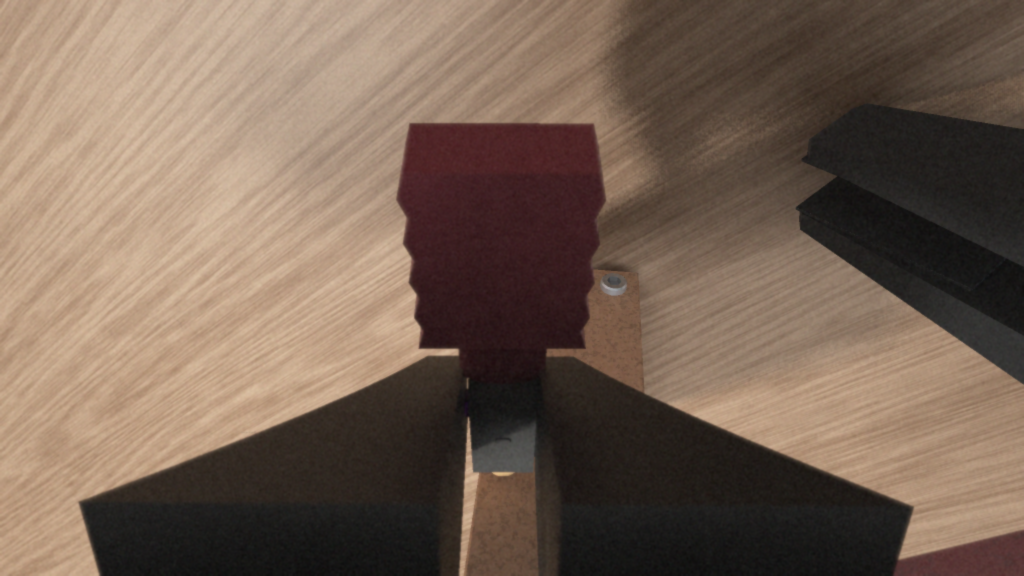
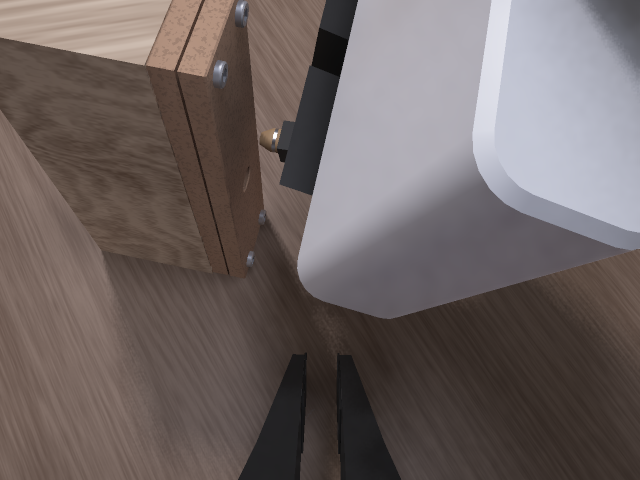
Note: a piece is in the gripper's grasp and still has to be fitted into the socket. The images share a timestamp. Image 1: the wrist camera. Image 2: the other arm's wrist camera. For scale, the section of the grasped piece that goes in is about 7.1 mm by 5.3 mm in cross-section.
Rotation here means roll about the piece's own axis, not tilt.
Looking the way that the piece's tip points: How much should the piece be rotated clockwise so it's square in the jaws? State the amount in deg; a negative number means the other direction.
0.0
